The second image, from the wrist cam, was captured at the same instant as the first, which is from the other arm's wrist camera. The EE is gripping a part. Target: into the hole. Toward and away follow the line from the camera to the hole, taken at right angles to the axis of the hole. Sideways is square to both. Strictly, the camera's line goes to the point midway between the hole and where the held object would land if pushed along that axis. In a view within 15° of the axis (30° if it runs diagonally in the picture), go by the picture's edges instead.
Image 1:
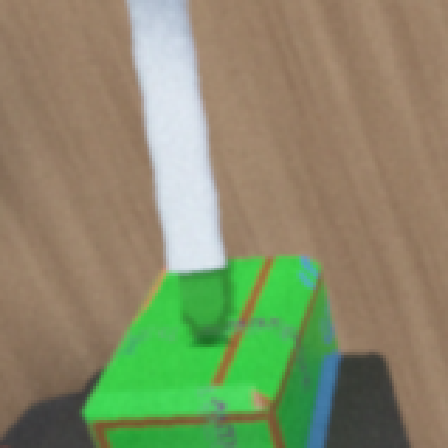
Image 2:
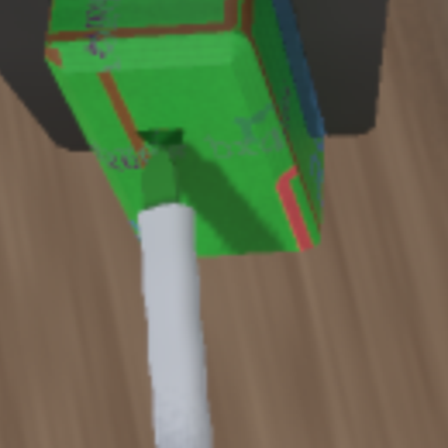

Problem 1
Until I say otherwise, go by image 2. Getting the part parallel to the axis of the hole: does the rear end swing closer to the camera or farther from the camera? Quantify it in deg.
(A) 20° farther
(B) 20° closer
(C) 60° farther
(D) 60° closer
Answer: B
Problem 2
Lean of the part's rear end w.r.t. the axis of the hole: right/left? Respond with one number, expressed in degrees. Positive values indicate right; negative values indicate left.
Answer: 9
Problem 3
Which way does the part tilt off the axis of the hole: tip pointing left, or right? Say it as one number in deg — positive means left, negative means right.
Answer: 9
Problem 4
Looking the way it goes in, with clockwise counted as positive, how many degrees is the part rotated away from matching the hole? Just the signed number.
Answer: -25
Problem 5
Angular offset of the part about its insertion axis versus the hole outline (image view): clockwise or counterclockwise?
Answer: counterclockwise
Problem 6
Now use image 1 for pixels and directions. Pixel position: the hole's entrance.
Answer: (210, 340)
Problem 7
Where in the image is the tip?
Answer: (206, 324)
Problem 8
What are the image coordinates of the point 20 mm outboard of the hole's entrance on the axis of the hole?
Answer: (163, 172)
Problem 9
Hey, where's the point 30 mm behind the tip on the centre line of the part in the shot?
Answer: (162, 35)
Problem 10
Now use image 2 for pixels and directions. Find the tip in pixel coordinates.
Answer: (161, 153)
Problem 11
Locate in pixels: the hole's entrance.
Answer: (162, 137)
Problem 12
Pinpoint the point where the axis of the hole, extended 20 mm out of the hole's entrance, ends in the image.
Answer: (147, 297)
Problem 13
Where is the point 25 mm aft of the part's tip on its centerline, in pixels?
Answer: (180, 400)
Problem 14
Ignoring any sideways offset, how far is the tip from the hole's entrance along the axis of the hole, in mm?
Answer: 2.1 mm
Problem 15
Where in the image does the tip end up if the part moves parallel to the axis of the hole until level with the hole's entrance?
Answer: (162, 137)
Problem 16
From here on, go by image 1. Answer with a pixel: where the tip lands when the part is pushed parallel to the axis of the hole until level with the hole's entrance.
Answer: (210, 340)
